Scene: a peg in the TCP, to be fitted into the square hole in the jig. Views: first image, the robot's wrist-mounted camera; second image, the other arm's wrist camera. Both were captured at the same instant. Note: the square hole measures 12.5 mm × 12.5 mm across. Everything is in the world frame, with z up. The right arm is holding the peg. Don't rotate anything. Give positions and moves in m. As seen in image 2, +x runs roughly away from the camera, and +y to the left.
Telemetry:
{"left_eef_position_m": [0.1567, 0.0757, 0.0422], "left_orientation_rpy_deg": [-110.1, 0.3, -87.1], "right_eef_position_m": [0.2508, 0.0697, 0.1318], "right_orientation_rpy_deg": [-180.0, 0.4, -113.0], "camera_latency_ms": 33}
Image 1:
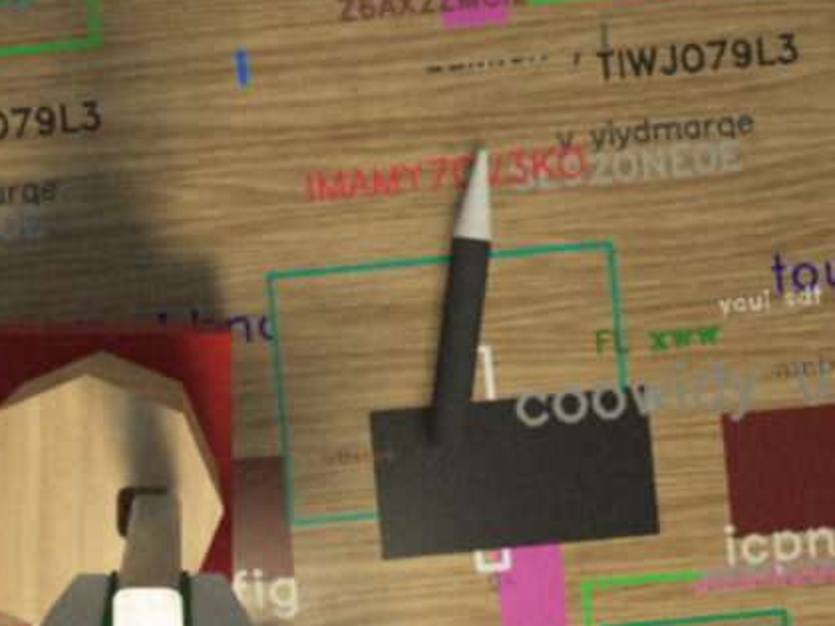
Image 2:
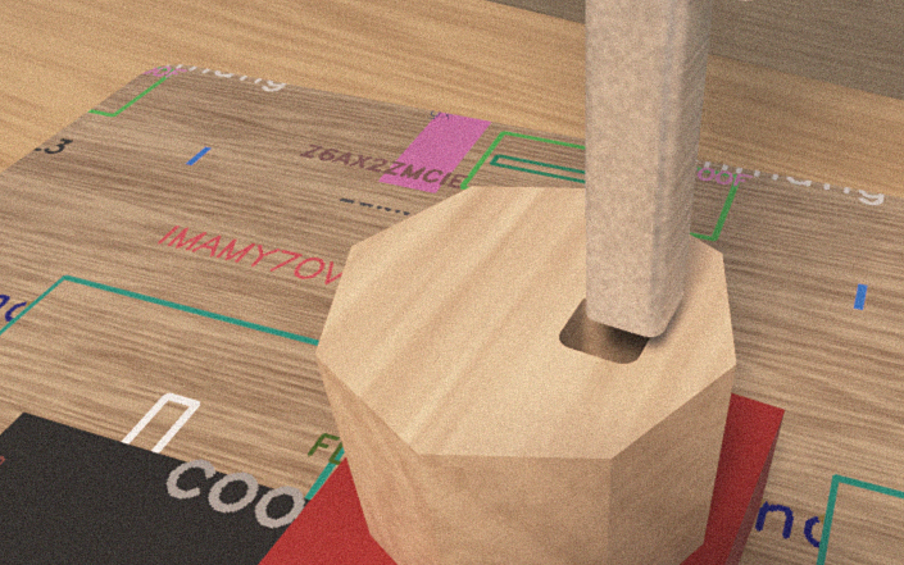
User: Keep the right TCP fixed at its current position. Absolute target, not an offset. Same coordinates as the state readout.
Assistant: [0.2508, 0.0697, 0.1318]
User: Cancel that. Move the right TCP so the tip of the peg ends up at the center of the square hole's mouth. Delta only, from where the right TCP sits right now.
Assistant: [0.0012, 0.0035, -0.0061]
